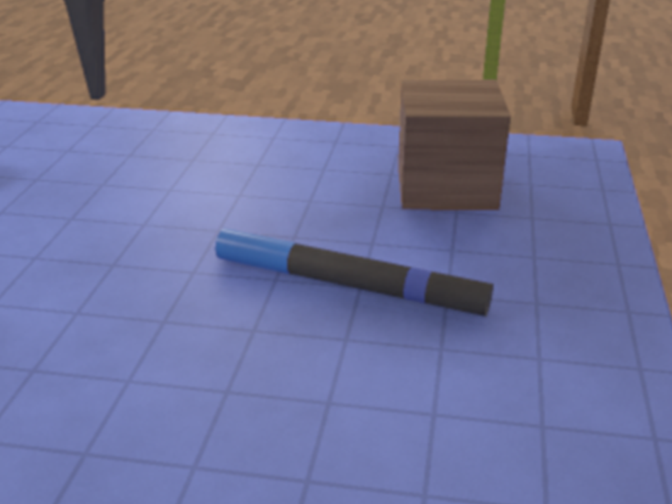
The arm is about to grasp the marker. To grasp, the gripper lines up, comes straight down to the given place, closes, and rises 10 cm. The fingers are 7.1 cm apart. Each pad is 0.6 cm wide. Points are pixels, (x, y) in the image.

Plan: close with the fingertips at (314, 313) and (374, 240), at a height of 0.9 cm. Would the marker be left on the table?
No.
